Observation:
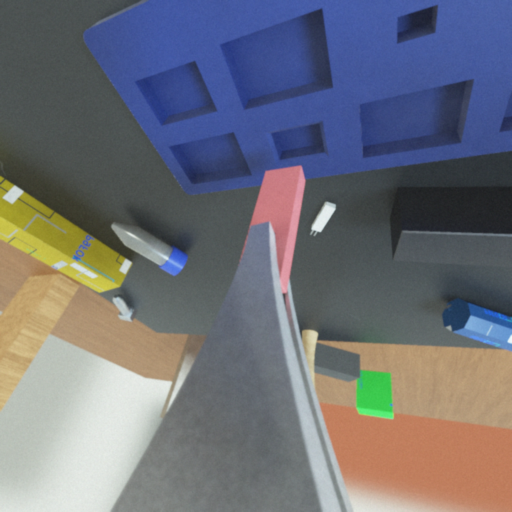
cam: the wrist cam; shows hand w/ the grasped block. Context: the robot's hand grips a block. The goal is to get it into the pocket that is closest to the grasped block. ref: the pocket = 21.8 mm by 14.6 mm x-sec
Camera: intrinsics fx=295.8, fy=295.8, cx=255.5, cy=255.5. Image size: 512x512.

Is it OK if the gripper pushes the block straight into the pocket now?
Yes. It's lined up and straight, so slide it straight in.
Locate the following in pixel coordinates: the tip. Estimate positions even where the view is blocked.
(285, 175)
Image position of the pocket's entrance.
(297, 145)
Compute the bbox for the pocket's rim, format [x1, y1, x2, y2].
[270, 125, 324, 162]
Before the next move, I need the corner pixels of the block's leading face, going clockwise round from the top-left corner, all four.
(267, 171), (300, 165), (304, 179), (272, 183)
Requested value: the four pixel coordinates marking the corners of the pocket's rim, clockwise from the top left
(270, 135), (319, 125), (324, 154), (279, 162)
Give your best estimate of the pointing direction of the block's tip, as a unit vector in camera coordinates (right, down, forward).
[0.20, -0.80, 0.56]
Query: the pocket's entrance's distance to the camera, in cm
14.4 cm
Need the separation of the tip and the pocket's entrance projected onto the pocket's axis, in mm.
22
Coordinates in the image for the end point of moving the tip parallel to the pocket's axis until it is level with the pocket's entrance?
(292, 144)
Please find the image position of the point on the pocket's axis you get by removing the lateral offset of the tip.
(291, 176)
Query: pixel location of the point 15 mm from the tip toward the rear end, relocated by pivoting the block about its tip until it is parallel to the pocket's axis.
(279, 200)
